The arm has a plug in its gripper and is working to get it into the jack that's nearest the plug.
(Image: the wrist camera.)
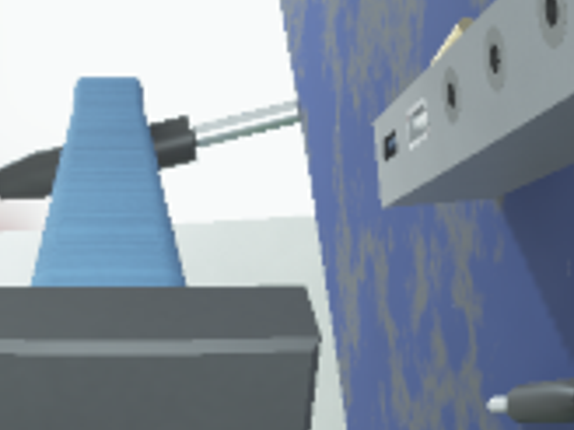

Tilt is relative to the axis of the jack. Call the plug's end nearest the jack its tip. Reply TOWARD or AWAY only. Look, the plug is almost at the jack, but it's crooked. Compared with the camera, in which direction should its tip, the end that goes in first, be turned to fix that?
AWAY
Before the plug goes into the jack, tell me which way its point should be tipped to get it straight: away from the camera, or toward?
Away
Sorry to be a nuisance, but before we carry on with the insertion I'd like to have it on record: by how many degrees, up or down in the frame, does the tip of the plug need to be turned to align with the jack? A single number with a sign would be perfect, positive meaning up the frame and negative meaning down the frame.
-11°
